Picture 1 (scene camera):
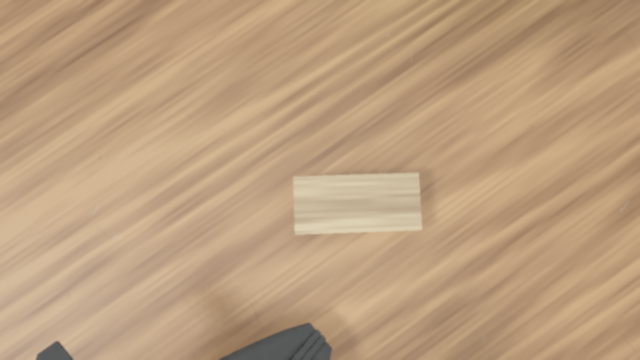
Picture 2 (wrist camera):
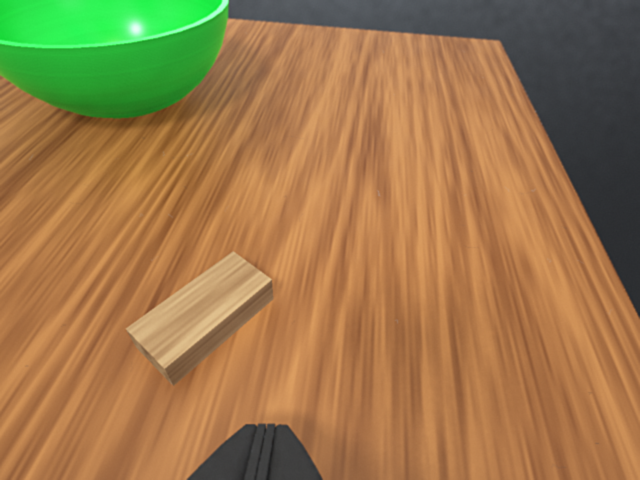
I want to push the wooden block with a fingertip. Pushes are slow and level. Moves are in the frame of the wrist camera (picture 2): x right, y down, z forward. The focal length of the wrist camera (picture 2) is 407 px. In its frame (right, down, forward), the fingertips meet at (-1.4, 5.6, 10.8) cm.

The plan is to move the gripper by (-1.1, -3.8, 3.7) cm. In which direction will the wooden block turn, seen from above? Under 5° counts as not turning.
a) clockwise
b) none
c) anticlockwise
c

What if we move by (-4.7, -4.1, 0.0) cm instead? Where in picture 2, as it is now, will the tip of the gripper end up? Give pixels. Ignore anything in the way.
(87, 295)

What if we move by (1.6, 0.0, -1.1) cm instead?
(327, 475)
